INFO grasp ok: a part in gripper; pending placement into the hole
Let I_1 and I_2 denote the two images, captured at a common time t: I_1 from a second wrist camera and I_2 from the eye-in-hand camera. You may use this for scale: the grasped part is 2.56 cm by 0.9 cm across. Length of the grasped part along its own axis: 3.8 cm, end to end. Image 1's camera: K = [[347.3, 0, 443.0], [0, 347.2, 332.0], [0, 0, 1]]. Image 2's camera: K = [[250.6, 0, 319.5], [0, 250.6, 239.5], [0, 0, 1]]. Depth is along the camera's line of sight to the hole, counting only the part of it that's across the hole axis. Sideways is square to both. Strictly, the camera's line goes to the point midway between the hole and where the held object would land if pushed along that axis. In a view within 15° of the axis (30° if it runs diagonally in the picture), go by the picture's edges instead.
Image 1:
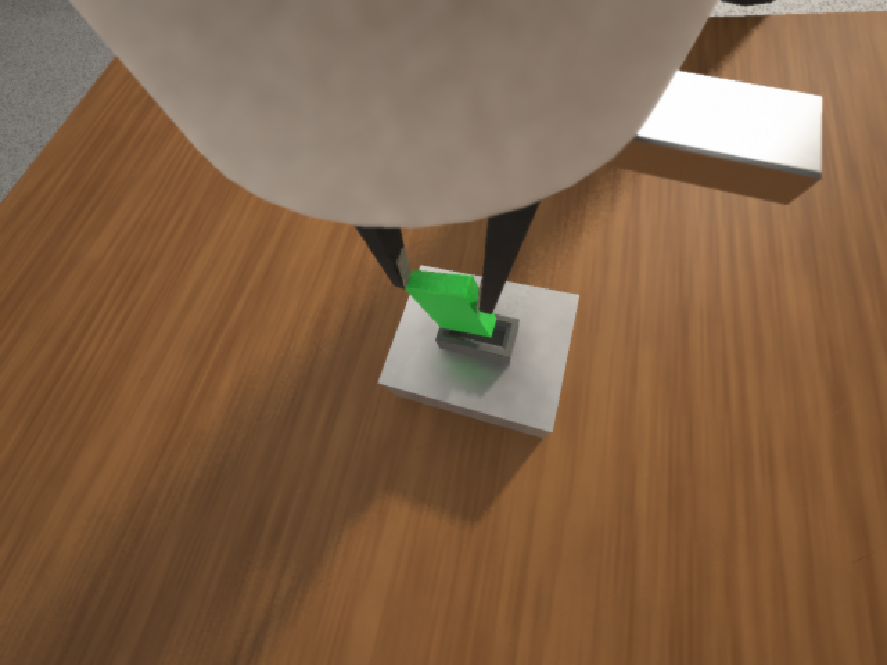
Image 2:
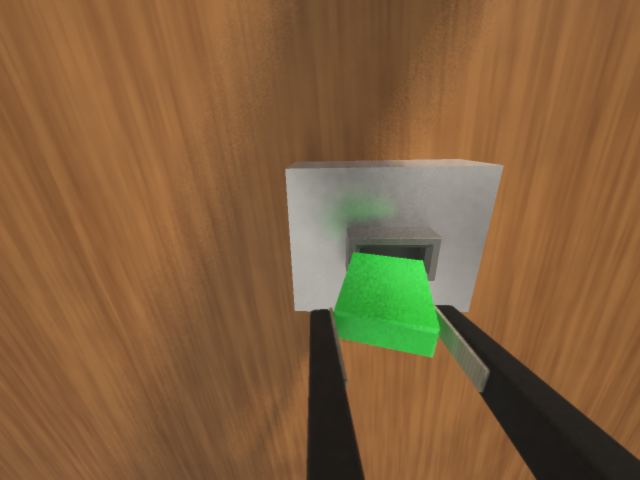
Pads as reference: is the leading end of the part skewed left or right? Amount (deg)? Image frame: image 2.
20° right
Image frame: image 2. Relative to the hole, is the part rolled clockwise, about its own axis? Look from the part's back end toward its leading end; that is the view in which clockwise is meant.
Yes
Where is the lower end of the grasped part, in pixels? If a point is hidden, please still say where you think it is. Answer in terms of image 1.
[468, 324]
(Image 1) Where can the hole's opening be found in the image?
[477, 329]
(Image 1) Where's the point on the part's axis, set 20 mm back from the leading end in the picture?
[453, 304]
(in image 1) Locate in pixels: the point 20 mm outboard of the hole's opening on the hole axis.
[474, 312]
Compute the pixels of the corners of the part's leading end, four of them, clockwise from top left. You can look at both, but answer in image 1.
[448, 313], [494, 320], [490, 335], [443, 327]
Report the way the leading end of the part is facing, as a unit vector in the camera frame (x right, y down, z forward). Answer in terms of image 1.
[0.36, 0.39, 0.85]
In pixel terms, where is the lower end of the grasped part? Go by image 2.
[385, 265]
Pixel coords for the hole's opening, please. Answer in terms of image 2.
[393, 260]
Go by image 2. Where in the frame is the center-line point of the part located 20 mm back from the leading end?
[384, 294]
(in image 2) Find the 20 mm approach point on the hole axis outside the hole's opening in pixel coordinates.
[407, 287]
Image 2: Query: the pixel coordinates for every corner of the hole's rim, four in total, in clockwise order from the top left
[360, 249], [427, 249], [424, 271], [359, 271]
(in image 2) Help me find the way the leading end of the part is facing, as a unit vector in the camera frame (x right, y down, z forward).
[0.26, -0.37, 0.89]
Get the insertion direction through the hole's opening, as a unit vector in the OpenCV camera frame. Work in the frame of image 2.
[0.03, -0.37, 0.93]
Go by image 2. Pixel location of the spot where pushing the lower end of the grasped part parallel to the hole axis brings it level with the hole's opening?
[383, 260]
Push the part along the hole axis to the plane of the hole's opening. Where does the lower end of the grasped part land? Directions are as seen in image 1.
[469, 327]
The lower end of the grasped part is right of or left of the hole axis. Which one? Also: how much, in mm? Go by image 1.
3.5 mm left
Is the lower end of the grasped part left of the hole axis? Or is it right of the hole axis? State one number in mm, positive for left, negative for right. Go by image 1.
3.5
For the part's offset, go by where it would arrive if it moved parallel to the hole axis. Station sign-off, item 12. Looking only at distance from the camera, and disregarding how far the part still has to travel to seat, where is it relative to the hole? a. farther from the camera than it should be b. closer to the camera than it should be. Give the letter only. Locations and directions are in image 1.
a
